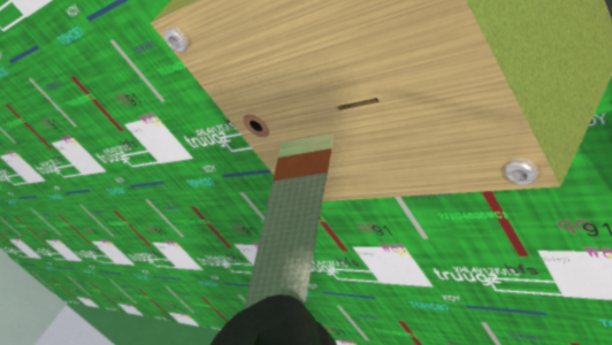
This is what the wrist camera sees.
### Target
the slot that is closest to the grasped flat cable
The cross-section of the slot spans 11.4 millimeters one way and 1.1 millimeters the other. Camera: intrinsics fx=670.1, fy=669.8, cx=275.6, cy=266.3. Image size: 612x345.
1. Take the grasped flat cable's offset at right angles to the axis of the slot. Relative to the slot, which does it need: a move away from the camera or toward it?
away

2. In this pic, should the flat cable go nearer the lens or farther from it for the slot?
Farther

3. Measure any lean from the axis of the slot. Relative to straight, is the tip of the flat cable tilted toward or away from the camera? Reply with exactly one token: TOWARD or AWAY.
AWAY

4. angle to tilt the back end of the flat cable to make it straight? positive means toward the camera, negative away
-13.2°

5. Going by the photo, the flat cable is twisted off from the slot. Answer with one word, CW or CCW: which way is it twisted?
CW

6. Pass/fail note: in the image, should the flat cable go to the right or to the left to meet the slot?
To the right

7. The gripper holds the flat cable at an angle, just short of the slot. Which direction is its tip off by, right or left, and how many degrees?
Left, 17.1 degrees

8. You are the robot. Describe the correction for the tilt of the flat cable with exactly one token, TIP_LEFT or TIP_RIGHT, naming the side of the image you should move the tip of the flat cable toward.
TIP_RIGHT

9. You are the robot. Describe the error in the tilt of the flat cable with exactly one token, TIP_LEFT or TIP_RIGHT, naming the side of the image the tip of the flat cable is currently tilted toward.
TIP_LEFT
